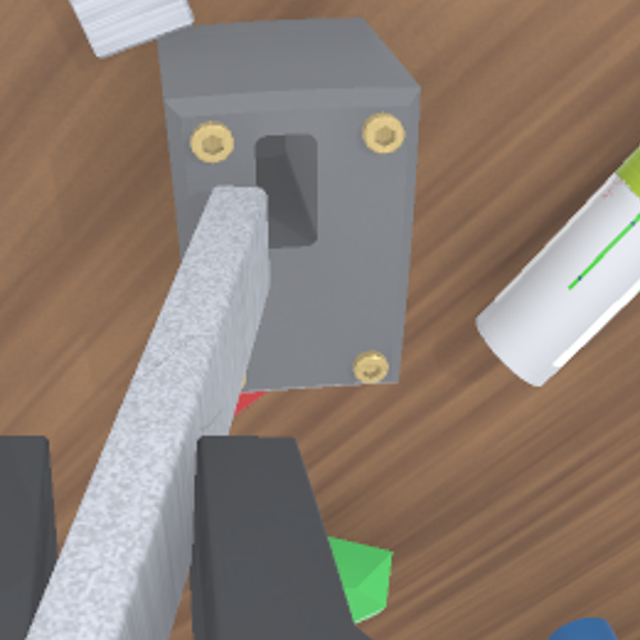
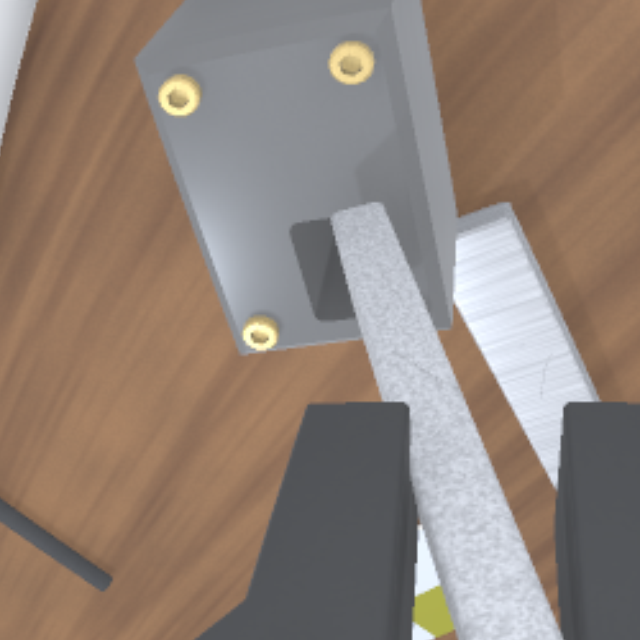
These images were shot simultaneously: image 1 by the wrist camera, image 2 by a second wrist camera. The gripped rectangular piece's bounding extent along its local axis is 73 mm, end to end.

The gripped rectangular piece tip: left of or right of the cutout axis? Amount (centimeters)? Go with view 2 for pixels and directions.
0.5 cm right
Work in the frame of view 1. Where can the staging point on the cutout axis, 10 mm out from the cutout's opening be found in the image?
(299,228)
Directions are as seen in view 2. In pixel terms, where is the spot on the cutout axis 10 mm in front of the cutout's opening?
(320,314)
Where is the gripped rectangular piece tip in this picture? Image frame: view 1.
(242,237)
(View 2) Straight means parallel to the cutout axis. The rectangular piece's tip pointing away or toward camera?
away
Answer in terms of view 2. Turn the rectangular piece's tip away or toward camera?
toward
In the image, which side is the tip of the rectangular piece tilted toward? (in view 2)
Left
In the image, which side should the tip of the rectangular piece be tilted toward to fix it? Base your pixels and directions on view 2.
Right
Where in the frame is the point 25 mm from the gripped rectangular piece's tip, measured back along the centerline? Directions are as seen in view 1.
(203,351)
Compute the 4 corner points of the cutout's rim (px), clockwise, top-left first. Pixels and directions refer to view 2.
(286,224), (345,215), (371,316), (316,323)
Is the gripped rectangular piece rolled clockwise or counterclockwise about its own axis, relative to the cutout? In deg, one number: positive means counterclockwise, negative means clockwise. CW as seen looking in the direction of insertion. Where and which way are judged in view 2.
0.0
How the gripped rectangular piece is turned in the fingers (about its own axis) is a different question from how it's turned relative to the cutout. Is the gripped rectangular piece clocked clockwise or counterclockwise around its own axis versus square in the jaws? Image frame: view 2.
Counterclockwise
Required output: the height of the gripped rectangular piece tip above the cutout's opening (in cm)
0.4
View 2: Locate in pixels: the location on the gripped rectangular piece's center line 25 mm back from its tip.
(406,365)
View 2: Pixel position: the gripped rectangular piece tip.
(367,256)
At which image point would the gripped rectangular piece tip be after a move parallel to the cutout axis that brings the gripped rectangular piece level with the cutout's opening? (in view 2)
(370,240)
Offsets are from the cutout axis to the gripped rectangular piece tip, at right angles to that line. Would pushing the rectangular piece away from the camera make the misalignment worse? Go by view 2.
No
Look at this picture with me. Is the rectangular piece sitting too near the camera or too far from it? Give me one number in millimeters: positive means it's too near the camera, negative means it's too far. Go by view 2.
+6 mm
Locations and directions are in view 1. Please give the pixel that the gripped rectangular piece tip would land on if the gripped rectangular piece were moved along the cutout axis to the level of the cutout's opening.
(239,223)
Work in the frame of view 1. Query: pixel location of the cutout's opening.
(287,192)
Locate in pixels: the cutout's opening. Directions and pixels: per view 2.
(330,271)
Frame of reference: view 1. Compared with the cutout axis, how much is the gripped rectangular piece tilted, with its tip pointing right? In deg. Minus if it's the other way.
15.6
